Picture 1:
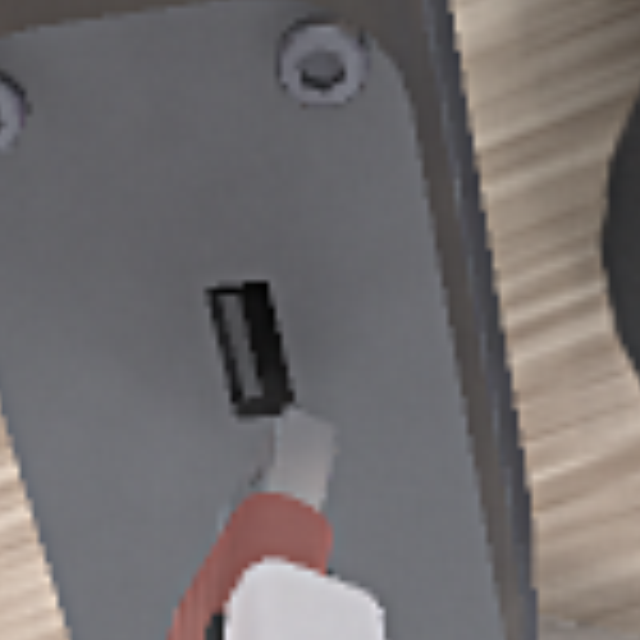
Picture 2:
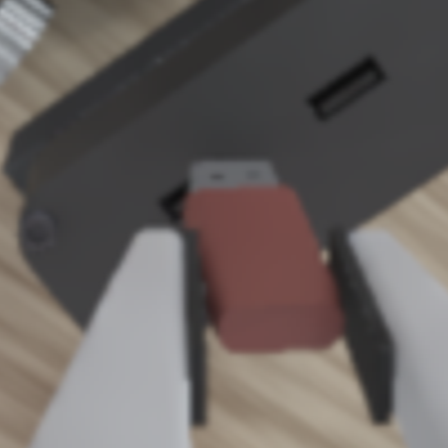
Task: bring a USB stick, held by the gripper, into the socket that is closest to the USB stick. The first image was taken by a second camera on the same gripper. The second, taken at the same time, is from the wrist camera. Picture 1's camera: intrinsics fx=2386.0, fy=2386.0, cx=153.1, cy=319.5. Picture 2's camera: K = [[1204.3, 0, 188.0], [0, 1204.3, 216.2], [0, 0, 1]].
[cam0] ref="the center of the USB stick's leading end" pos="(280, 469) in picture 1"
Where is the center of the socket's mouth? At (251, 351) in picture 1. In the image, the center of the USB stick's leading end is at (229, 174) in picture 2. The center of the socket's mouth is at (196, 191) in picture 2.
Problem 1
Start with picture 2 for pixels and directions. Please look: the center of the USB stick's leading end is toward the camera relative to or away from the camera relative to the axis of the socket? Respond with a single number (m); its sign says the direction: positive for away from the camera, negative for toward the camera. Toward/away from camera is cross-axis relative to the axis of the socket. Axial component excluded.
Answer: -0.0039

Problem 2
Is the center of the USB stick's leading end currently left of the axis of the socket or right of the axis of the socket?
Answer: Right

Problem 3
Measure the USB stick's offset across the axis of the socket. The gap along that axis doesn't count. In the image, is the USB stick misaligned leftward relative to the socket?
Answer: No

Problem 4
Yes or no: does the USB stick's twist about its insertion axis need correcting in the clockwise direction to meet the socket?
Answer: No

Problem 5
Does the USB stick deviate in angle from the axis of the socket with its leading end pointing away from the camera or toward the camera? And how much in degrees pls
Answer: Toward, 5.2 degrees

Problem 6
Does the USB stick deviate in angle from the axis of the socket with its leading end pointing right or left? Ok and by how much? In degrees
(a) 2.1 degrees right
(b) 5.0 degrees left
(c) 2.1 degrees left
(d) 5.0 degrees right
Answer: c

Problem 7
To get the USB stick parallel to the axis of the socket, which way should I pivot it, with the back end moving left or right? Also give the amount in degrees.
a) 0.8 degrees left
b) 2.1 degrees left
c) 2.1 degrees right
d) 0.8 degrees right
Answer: b
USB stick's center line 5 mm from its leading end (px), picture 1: (269, 510)
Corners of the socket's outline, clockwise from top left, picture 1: (204, 287), (268, 280), (297, 413), (236, 420)
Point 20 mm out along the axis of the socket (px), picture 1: (231, 512)
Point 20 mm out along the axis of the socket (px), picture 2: (204, 238)
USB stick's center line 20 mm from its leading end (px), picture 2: (248, 232)
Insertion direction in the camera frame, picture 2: [-0.05, -0.35, 0.93]
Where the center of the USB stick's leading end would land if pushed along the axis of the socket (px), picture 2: (226, 161)
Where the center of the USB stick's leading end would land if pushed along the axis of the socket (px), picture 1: (285, 418)
